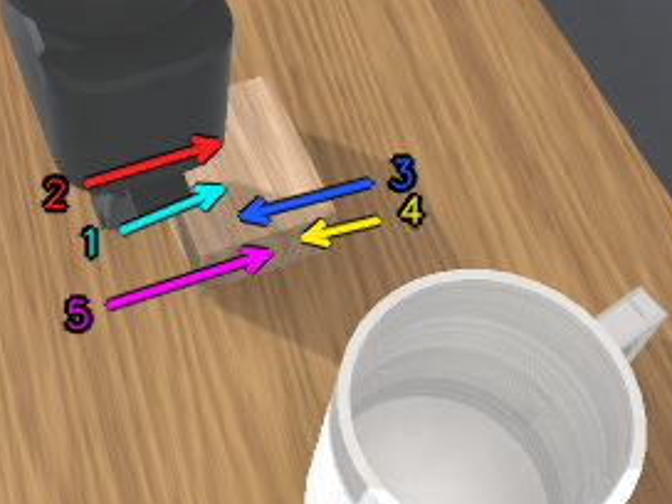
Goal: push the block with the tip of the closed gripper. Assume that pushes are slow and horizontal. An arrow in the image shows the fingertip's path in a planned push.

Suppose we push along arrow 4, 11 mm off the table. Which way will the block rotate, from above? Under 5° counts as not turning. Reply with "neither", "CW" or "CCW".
CW

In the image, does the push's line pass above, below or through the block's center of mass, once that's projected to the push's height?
Below it

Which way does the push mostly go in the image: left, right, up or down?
left

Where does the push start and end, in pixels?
From (377, 220) to (305, 237)
